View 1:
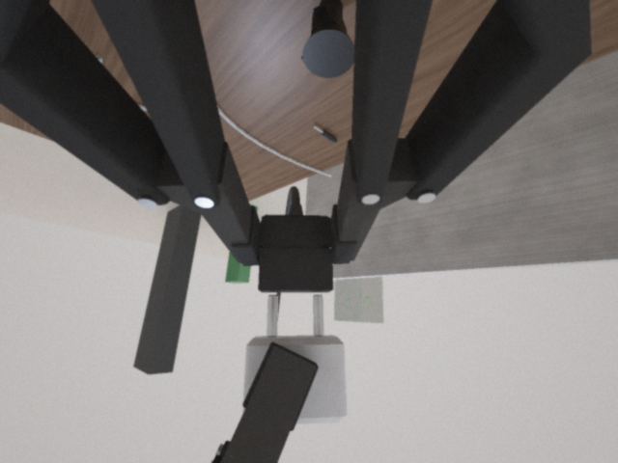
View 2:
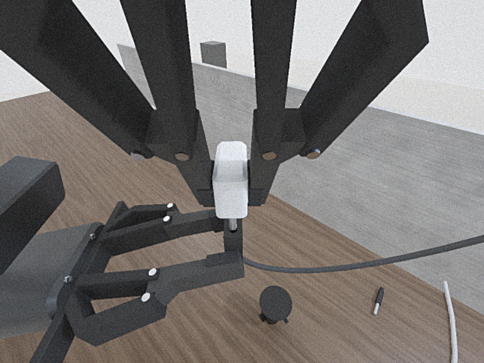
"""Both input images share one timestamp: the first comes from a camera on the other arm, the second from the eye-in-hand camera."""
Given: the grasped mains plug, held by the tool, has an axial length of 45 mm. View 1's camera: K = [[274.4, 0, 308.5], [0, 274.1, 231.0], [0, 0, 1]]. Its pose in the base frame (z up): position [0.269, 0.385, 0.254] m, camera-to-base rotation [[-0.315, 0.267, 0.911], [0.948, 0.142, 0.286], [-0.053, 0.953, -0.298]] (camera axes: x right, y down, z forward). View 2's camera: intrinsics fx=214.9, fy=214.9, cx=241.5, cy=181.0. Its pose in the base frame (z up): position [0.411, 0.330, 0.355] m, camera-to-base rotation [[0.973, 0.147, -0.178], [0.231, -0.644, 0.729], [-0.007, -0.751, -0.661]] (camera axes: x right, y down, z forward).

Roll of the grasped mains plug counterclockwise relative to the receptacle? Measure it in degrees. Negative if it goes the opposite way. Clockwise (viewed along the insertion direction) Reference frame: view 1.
0.0
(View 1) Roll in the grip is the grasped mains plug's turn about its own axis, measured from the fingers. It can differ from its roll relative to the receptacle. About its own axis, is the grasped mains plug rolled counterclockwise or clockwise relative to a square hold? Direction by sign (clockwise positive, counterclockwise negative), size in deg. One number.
0.0
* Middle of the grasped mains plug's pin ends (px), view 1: (295, 294)
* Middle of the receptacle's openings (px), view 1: (295, 291)
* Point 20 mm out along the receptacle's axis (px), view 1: (295, 342)
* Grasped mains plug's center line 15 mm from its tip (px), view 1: (295, 332)
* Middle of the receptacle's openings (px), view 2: (233, 217)
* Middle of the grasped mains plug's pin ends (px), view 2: (233, 216)
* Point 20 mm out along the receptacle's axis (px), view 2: (232, 194)
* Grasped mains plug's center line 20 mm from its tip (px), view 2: (232, 193)
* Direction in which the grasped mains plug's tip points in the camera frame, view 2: [0.00, 0.79, 0.61]
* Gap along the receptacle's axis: 1.4 mm
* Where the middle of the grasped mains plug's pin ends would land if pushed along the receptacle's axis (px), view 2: (233, 217)
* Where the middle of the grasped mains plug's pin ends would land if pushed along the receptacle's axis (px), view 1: (295, 291)
